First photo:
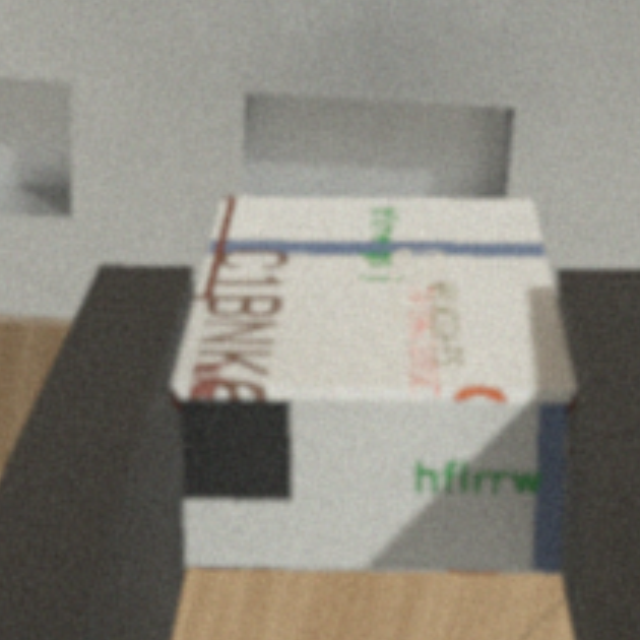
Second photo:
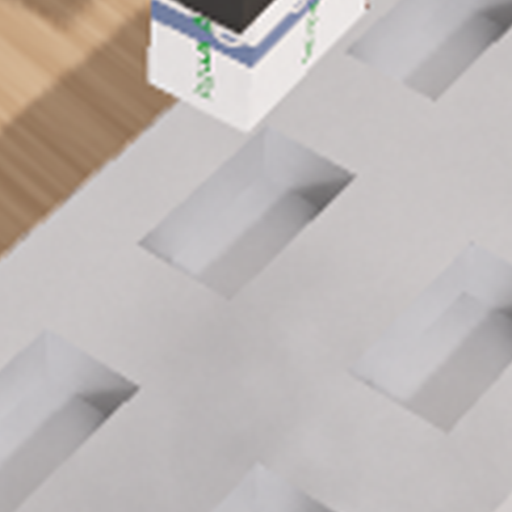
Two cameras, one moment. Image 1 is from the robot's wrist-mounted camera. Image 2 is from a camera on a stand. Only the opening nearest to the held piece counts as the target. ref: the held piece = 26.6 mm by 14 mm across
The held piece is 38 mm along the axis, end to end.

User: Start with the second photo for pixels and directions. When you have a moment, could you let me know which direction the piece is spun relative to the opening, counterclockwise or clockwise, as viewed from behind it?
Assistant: Counterclockwise
